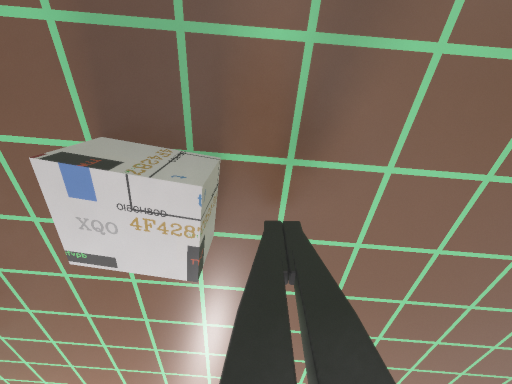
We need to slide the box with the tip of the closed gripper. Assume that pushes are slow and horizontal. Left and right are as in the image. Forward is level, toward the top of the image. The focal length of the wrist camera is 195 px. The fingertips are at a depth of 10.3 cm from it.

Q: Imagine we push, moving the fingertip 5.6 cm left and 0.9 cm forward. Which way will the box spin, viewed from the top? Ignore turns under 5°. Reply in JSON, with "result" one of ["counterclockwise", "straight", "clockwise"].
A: {"result": "straight"}
